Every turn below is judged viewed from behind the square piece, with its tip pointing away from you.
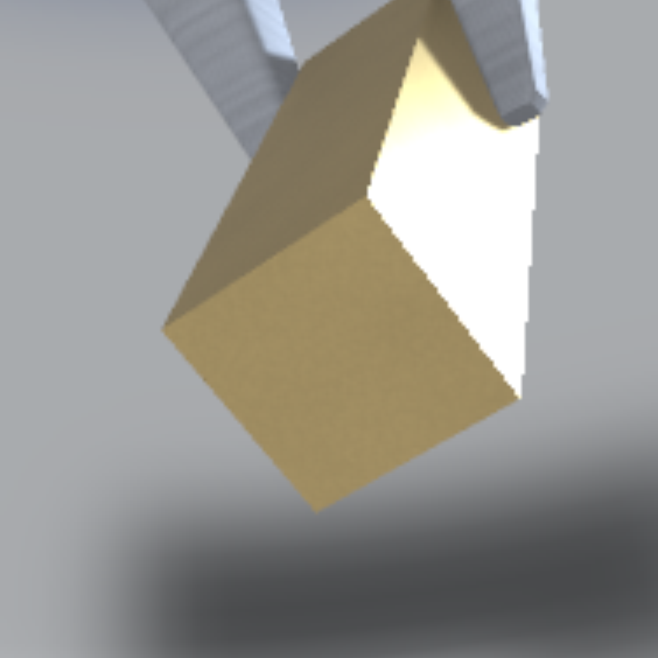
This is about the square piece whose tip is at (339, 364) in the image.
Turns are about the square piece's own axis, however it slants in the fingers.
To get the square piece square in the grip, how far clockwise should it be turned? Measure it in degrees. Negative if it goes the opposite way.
-5
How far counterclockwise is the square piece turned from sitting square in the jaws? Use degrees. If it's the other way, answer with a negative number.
-5
